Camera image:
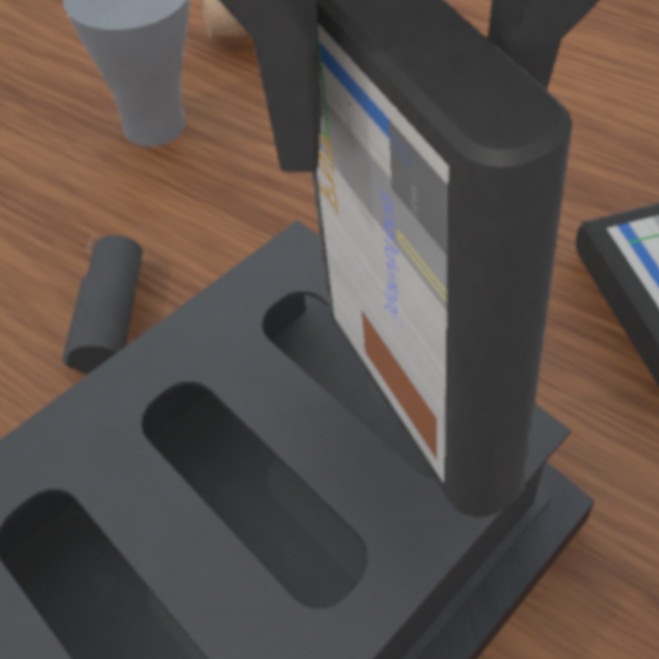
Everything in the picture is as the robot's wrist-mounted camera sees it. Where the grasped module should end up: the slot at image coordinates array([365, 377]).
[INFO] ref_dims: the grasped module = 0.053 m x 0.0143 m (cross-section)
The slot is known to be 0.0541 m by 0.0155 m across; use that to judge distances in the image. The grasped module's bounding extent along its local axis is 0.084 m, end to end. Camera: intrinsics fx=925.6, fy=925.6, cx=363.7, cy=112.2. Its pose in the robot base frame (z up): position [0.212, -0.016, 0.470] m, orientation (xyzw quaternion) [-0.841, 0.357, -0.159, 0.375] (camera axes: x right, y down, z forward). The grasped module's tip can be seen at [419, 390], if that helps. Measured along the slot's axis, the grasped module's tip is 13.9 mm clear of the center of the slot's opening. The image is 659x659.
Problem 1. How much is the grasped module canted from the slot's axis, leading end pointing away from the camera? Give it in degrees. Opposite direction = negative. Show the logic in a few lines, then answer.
If it were straight, the grasped module would be seen about 31° from end-on
It's seen about 32° from end-on
Its top leans 32 - 31 = 1° further from the camera, so its leading end points nearer to the camera
Answer: -1
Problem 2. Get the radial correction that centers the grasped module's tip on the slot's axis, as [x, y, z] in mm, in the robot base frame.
[1.2, 15.1, 0.0]
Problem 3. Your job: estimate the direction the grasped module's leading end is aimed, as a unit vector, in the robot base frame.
[0.03, -0.04, -1.00]
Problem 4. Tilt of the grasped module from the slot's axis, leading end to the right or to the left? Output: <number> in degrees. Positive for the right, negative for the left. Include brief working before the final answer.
Leading end at [419, 390]
50 mm back along its center line: [415, 206]
If it were straight, that would be at [433, 207]
The difference has a component of 17.3 px to the left
At about 6.73 px/mm, that's 17.3 / 6.73 = 2.6 mm
Its top leans asin(2.6 / 50) = 3° that way, so its leading end points to the right
Answer: 3
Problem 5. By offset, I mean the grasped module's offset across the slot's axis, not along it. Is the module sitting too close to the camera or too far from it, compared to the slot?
Too close
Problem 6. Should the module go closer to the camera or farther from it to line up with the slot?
Farther
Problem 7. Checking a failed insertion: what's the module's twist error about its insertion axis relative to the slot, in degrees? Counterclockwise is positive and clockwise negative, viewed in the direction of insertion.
-17°
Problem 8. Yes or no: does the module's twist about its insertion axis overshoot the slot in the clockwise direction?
Yes
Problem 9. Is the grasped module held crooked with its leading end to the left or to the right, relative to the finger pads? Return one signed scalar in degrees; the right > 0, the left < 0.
3
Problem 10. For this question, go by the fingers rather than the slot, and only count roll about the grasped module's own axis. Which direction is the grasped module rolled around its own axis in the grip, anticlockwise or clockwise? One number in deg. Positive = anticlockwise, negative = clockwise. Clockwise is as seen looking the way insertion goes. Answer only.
29
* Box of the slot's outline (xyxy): [264, 291, 479, 480]
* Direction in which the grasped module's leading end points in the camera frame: [0.05, 0.75, 0.66]
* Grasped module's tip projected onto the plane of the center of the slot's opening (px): [416, 428]
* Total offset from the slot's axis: 15.2 mm
